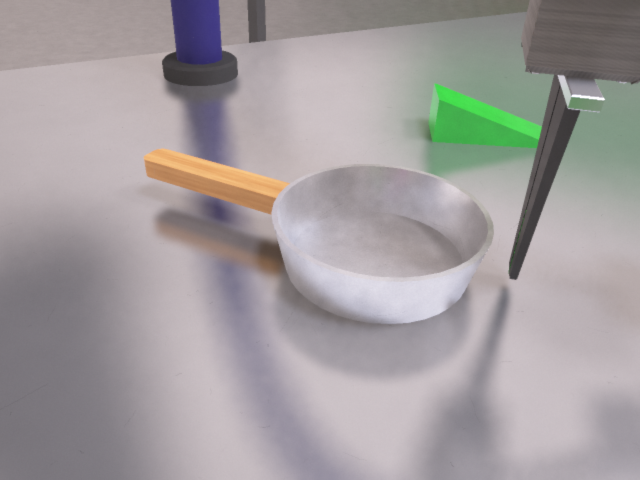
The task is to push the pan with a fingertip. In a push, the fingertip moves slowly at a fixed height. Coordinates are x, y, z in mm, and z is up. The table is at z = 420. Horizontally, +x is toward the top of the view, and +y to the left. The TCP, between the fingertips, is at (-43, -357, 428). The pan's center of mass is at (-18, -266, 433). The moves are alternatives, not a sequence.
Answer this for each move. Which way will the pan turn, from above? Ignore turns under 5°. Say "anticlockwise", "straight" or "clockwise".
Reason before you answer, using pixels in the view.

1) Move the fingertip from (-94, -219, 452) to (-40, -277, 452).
Center of mass: (363, 240)
Path: (282, 292) to (386, 235)
Looking along the push, its line passes 23 mm right of the center of mass.
Pushing on the right turns it counterclockwise.
Answer: anticlockwise

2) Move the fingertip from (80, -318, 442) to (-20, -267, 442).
Center of mass: (363, 240)
Path: (421, 162) to (365, 230)
Looking along the push, its line passes 1 mm left of the center of mass.
That leaves almost no lever to turn it.
Answer: straight
